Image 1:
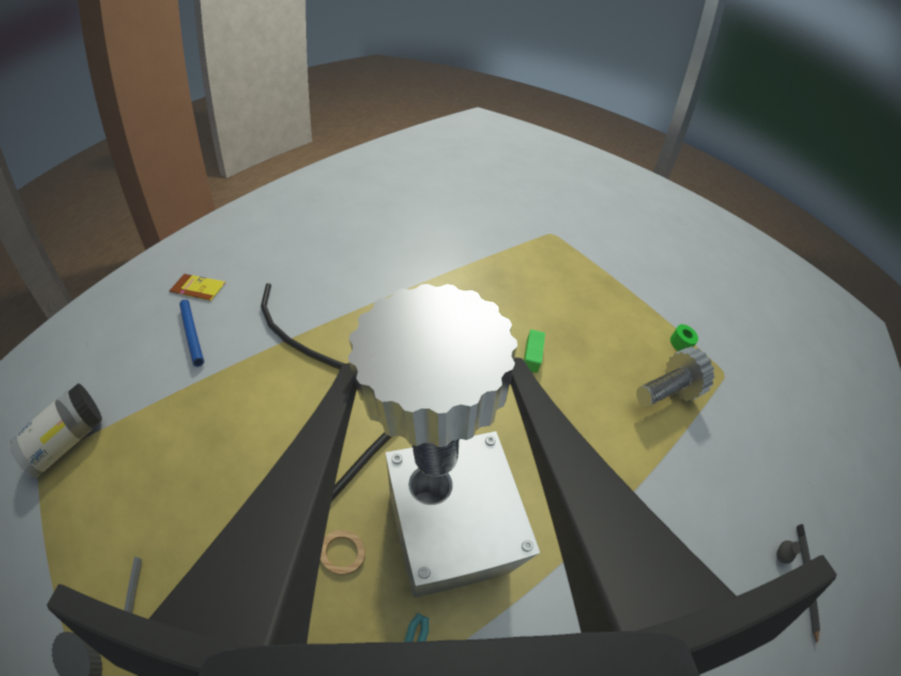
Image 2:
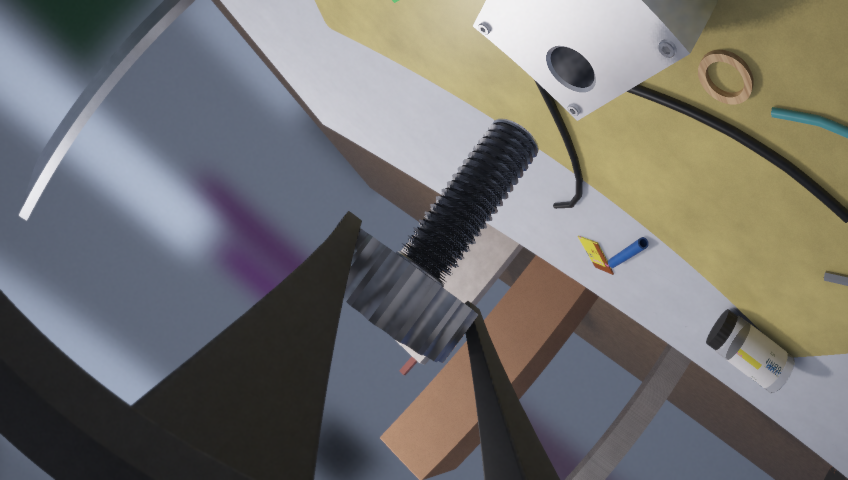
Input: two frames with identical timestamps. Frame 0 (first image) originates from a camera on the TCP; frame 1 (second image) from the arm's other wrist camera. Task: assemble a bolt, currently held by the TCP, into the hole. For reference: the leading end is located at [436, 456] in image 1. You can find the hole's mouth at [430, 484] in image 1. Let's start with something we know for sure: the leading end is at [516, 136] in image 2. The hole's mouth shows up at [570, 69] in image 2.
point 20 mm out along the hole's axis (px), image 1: [432, 470]
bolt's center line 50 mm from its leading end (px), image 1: [433, 394]
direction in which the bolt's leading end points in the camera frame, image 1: [0.00, 0.66, 0.75]
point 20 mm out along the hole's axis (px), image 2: [545, 99]
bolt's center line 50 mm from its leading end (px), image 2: [433, 250]
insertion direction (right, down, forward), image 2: [0.65, -0.75, 0.12]
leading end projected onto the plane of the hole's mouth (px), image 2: [575, 67]
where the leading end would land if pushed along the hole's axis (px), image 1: [430, 489]
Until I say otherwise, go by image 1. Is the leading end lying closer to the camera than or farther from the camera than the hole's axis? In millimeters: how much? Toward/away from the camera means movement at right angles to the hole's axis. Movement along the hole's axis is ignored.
closer, 3 mm
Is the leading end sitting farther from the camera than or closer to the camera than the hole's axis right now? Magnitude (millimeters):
closer, 3 mm
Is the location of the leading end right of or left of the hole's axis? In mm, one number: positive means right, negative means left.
1
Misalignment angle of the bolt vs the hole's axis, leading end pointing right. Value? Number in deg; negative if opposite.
5
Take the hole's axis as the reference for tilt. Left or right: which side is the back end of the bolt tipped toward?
Left
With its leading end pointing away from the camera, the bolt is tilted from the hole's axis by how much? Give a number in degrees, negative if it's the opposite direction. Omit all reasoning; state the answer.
1
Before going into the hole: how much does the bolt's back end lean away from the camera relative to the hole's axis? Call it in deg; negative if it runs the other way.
-1
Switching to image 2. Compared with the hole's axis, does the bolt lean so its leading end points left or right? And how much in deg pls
left, 5°
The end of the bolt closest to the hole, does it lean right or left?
It leans left.
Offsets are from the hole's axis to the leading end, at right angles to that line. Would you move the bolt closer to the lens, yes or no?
No
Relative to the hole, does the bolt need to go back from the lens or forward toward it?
Back from the lens, 3 mm.
